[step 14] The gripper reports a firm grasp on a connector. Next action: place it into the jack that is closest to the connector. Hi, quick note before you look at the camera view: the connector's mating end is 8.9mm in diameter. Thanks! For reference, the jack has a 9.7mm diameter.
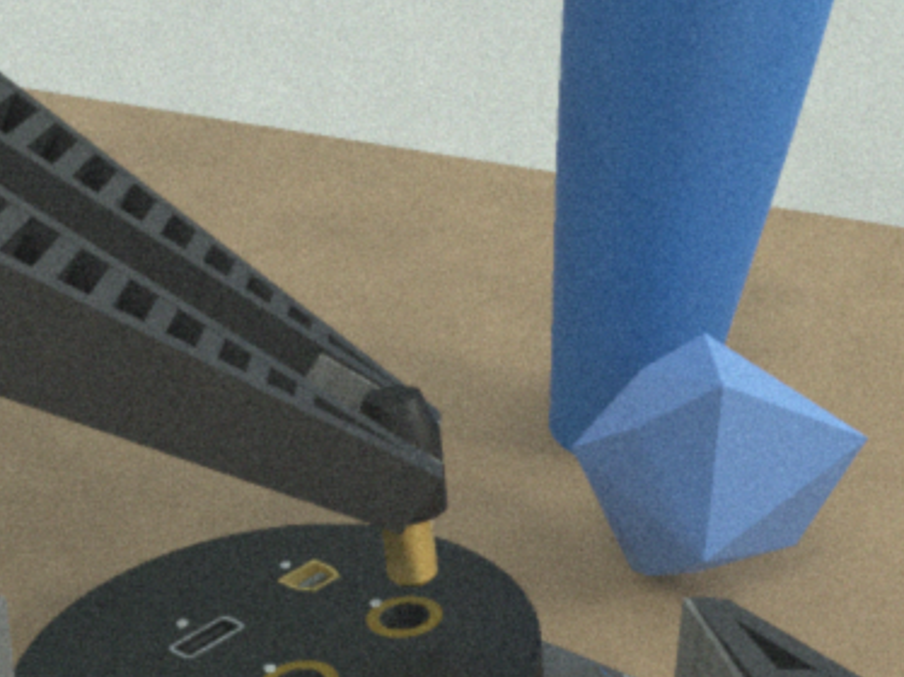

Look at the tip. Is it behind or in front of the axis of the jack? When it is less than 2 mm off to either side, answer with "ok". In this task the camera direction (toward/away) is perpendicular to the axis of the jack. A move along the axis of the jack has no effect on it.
In front

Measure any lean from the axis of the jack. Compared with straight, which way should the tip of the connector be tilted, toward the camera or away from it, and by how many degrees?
Away from the camera, 3°

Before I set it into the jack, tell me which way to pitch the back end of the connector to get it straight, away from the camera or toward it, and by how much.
Toward the camera by 3°
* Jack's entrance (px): (404, 616)
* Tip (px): (413, 578)
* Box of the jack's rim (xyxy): [378, 602, 430, 630]
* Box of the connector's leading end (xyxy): [396, 571, 430, 587]
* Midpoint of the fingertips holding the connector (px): (422, 471)
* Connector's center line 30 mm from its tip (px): (395, 422)
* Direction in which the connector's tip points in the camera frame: [0.12, 0.87, 0.47]

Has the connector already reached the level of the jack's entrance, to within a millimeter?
No
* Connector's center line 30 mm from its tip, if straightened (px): (395, 425)
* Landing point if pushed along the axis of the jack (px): (418, 623)
